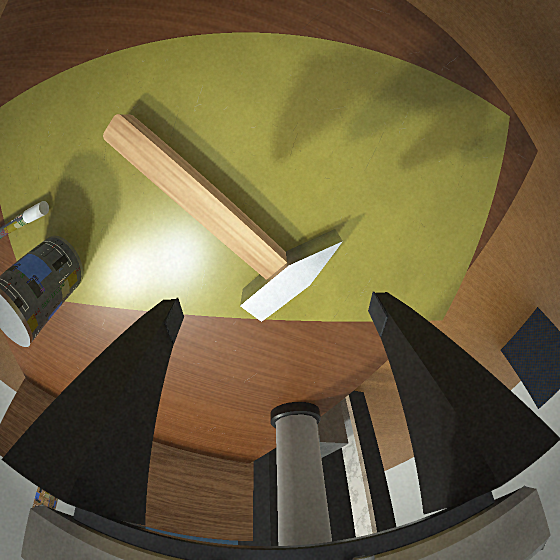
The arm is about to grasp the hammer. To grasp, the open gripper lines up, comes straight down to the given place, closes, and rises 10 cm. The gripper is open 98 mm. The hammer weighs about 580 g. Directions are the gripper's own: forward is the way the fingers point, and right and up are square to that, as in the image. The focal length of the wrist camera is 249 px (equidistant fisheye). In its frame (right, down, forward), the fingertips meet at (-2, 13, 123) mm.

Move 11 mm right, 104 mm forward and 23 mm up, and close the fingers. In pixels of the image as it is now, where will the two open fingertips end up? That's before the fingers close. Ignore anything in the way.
(226, 205) and (343, 203)

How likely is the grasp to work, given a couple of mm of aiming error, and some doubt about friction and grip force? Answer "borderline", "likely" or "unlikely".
unlikely

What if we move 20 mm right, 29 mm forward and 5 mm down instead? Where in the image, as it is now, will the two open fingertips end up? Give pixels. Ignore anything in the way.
(227, 283) and (383, 278)

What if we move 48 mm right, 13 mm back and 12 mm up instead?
(272, 302) and (460, 291)
